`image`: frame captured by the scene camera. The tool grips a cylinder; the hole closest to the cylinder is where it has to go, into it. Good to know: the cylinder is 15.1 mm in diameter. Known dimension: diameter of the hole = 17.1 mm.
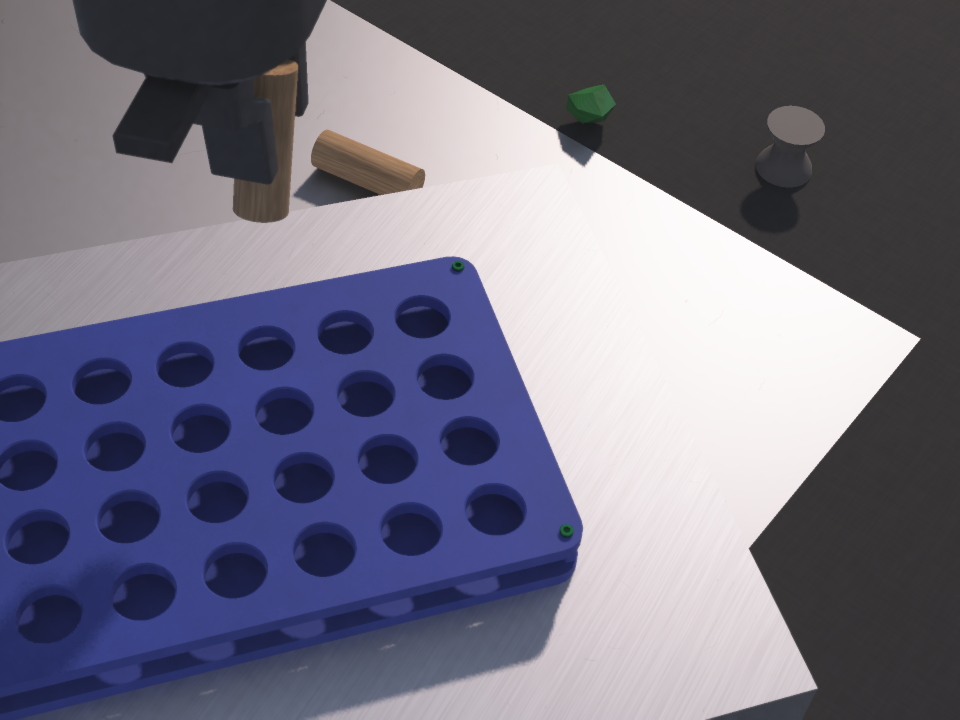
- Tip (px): (260, 210)
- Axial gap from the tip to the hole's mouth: 61.8 mm
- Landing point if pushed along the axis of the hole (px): (272, 354)

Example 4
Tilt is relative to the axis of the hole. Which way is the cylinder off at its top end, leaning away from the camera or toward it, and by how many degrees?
Away from the camera, 19°

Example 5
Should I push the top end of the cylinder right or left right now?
Left

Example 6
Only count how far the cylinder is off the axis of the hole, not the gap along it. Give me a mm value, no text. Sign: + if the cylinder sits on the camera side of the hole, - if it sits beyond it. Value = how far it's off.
2.9

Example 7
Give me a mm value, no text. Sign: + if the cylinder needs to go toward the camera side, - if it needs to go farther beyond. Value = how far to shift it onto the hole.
-2.9
